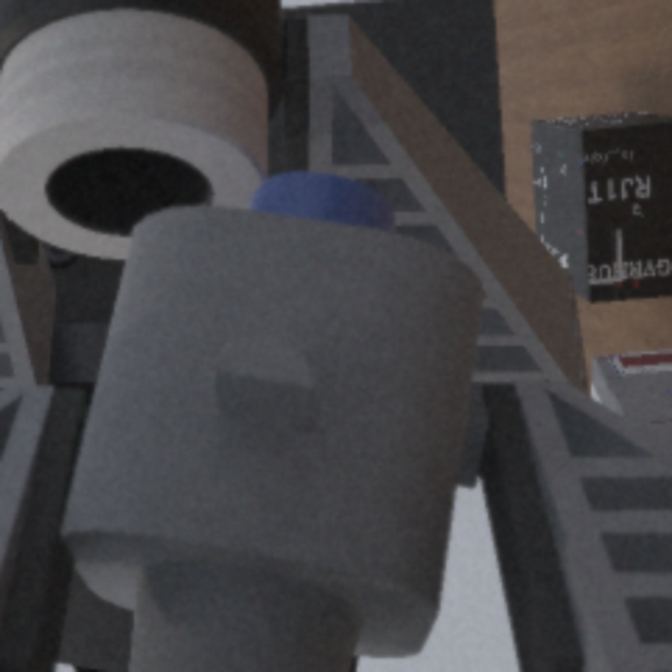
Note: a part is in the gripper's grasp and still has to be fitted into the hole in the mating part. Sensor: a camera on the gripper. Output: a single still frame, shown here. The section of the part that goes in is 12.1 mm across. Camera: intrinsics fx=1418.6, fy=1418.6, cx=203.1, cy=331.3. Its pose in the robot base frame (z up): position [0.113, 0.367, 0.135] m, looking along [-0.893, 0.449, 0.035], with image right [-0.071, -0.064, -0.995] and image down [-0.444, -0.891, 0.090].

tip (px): (324, 205)
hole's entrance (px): (129, 194)
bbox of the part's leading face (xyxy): [256, 171, 393, 237]
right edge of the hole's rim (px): (207, 194)
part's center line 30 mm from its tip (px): (258, 555)
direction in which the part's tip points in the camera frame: [0.20, -0.92, 0.35]
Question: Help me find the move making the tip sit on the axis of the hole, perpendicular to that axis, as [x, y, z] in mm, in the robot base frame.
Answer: [-4.3, 1.3, 16.9]
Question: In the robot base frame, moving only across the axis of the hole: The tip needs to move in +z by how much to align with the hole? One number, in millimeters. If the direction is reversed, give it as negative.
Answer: 17
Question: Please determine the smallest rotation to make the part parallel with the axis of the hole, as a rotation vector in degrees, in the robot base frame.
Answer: [11, 0, 5]
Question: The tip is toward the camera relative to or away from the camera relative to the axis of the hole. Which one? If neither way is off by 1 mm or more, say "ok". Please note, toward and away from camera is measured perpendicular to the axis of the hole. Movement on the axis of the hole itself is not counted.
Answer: toward
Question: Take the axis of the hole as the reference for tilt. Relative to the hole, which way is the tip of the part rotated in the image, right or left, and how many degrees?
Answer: Right, 10.7 degrees
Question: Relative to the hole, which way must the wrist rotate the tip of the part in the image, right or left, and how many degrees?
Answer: Left, 10.7 degrees
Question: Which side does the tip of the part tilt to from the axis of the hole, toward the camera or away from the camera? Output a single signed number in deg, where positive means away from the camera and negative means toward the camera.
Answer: -5.3
